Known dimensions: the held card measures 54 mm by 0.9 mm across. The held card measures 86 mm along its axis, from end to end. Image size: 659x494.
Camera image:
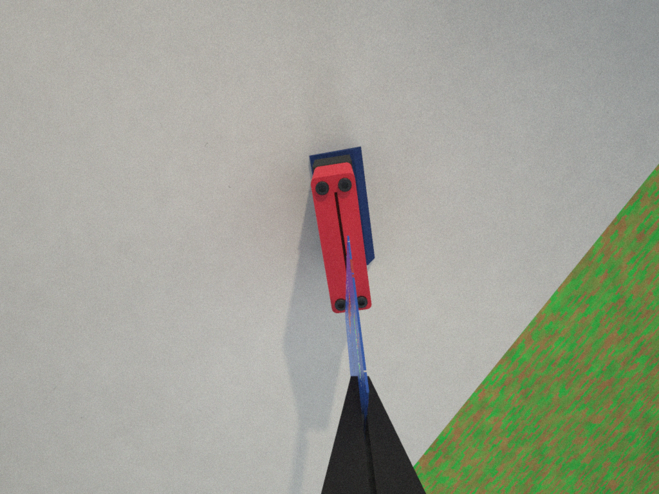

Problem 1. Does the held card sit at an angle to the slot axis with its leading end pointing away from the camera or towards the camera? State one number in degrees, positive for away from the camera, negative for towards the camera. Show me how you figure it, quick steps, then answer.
Leading end at (346, 279)
50 mm back along its center line: (355, 356)
If it were straight, that would be at (350, 330)
The difference has a component of 29.7 px away from the camera
At about 2.13 px/mm, that's 29.7 / 2.13 = 13.9 mm
Its rear end leans asin(13.9 / 50) = 16° that way, so its leading end points towards the camera
=> -16
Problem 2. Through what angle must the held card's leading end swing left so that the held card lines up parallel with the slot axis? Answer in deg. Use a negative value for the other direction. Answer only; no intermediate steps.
-1
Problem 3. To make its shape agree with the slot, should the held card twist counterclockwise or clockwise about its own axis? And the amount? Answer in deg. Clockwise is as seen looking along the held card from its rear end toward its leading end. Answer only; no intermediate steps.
Counterclockwise, 8°
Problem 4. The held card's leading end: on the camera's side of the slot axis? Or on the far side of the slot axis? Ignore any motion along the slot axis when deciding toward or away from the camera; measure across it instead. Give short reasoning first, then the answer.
Leading end at (346, 279), slot at (343, 243)
Gap along the axis ≈ 12.8 mm
Pushed straight in, it lands at (346, 269)
Its miss has a component of 27.1 px away from the camera
Scale that way ≈ 1.75 px/mm
Offset = 27.1 / 1.75 = 15.5 mm
=> Far side
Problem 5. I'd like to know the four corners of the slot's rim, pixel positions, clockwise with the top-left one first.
(334, 194), (337, 193), (351, 287), (348, 288)
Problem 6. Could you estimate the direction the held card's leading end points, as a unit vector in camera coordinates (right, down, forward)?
[-0.04, -0.59, 0.81]
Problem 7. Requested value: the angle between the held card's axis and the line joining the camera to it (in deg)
40°
